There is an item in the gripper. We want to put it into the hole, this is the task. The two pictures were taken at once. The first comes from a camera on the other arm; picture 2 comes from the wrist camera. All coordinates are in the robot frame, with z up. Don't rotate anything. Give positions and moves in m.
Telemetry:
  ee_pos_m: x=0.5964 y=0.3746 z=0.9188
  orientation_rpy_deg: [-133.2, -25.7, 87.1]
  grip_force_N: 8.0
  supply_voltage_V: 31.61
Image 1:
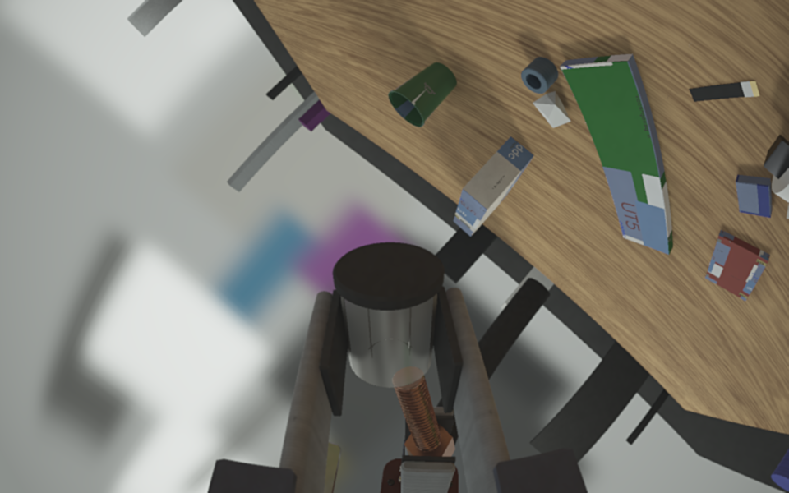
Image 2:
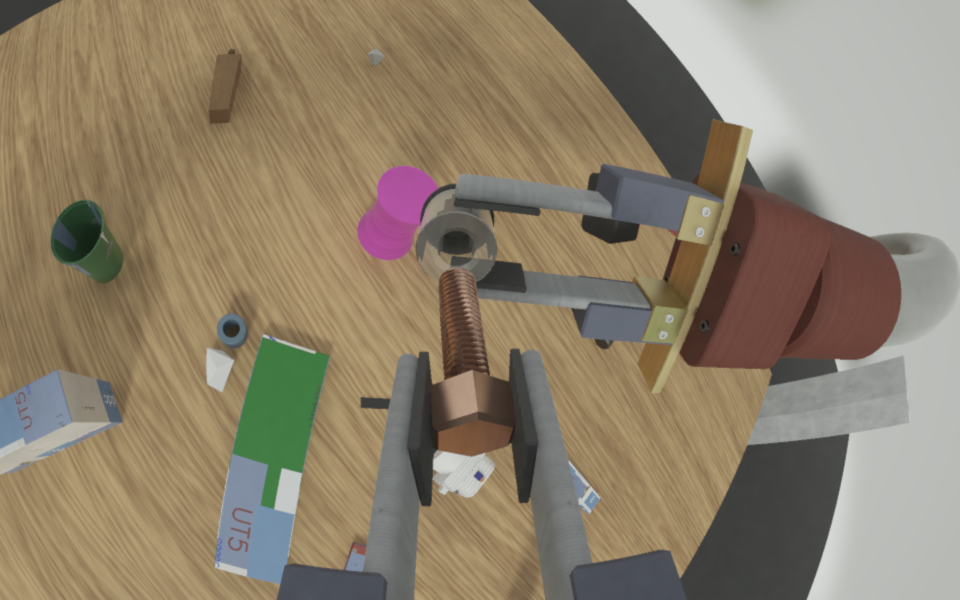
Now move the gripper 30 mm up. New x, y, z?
x=0.5964 y=0.3746 z=0.9488
